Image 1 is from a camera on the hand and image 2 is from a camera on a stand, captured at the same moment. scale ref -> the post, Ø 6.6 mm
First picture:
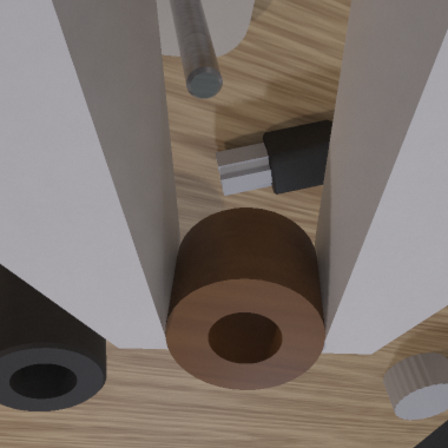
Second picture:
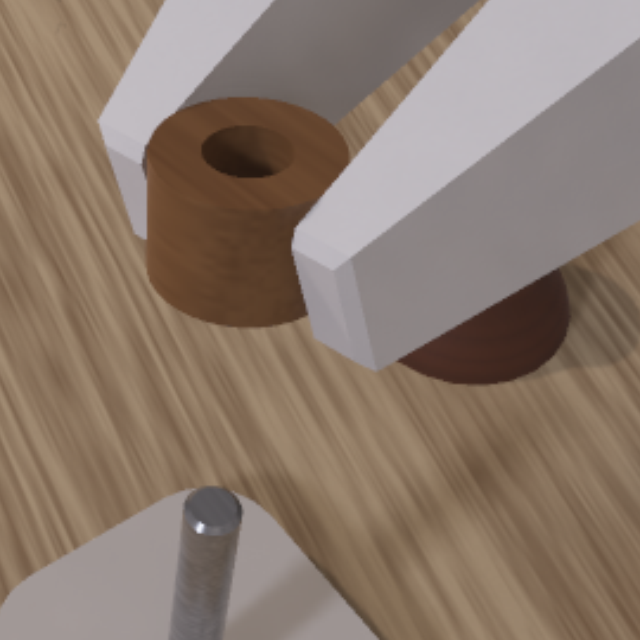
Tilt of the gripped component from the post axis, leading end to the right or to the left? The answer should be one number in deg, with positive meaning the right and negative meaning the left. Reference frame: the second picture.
4

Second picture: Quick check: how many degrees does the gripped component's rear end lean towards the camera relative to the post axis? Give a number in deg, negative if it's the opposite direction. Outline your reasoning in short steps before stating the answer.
If it were straight, the gripped component would be seen about 39° from end-on
It's seen about 53° from end-on
Its rear end leans 53 - 39 = 14° further from the camera, so its leading end points nearer to the camera
Answer: -14

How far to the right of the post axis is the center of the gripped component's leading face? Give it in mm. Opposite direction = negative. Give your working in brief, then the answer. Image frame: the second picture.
Leading end at (242, 269), post at (213, 507)
Gap along the axis ≈ 43.1 mm
Pushed straight on, it lands at (210, 510)
Its miss has a component of 2.4 px to the left
Scale that way ≈ 9.01 px/mm
Offset = 2.4 / 9.01 = 0.3 mm
Answer: -0.3

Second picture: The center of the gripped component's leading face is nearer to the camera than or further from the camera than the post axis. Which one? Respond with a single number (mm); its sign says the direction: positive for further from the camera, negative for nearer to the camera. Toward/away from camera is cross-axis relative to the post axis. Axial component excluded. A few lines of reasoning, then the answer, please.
The second picture: leading end at (242, 269), post at (213, 507)
The first picture: leading end at (247, 263), post at (205, 85)
Let g be the gap along the axis, d the offset away from the second picture's camera, and s the offset to the right in the second picture
s ≈ -0.3 mm
In the second picture it looks 23.0 mm out along the axis: 0.55 g + 0.84 d = 23.0
In the first picture it looks 23.7 mm out along the axis: 0.54 g - 0.76 d - 0.37 s = 23.7
Solving: g = 42.8 mm, d = -0.6 mm
Answer: -0.6
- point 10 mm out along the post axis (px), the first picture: (212, 117)
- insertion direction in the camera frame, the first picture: [-0.17, -0.73, 0.66]
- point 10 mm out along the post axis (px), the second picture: (220, 456)
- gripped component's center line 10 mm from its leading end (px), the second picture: (246, 185)
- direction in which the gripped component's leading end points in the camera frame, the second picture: [0.04, 0.84, 0.54]
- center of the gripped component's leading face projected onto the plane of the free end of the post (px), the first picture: (205, 88)
